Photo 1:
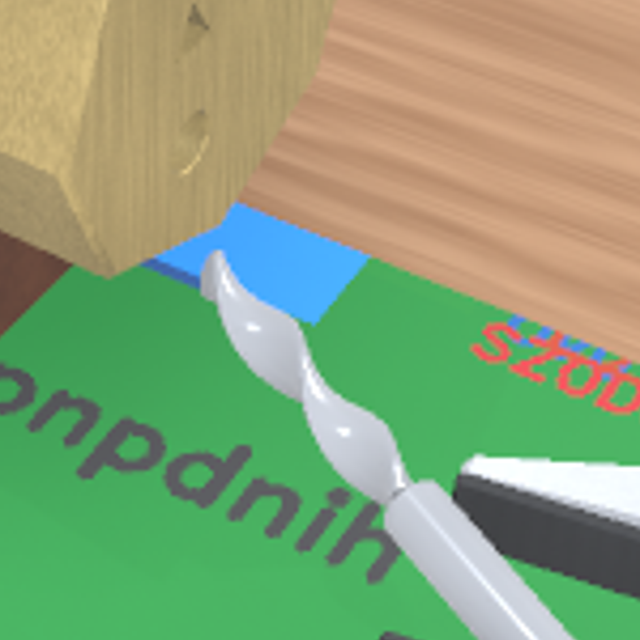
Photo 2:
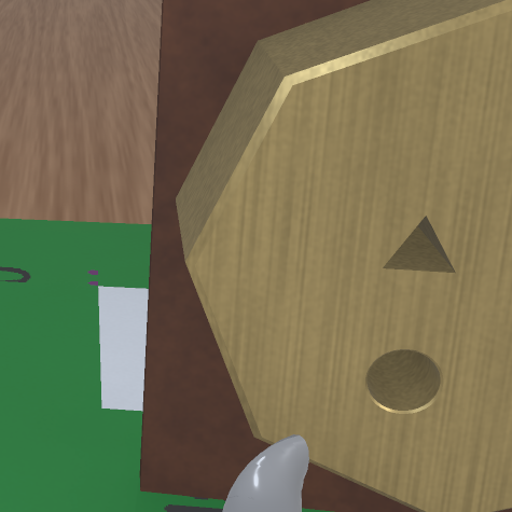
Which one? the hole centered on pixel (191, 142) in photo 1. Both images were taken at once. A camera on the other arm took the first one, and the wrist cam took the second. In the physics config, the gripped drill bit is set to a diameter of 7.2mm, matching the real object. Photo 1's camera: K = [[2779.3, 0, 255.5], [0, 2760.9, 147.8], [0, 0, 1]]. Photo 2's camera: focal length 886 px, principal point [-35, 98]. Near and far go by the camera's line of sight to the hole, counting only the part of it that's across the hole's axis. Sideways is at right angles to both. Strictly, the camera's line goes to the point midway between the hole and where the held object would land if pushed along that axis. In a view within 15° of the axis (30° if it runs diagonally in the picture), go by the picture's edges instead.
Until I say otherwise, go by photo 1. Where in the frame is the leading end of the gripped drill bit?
[212, 273]
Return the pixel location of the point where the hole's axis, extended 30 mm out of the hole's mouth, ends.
[413, 238]
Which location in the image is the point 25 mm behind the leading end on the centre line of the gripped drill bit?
[330, 411]
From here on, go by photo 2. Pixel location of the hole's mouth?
[404, 381]
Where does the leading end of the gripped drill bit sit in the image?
[292, 462]
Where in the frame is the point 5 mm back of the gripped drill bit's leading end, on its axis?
[277, 487]
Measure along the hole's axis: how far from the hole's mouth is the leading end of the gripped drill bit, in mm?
12.3 mm
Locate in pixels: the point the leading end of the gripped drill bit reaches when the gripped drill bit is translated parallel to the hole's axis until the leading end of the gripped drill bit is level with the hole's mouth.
[273, 396]
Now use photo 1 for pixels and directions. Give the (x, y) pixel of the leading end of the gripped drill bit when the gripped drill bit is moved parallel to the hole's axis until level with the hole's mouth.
[122, 233]
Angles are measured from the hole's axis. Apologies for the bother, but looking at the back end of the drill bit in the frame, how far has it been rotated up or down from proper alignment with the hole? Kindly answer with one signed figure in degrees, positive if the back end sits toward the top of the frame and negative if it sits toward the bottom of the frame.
-19.0°
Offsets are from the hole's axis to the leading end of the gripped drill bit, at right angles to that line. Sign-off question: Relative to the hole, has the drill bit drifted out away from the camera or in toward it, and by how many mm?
In toward the camera, 7.3 mm
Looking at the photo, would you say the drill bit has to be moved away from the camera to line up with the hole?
Yes
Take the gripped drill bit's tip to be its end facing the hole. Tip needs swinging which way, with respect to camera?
Toward the camera.
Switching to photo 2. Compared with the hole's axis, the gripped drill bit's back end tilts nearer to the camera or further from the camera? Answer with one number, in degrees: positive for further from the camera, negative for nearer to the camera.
-12.0
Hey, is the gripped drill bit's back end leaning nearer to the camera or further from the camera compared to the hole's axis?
nearer
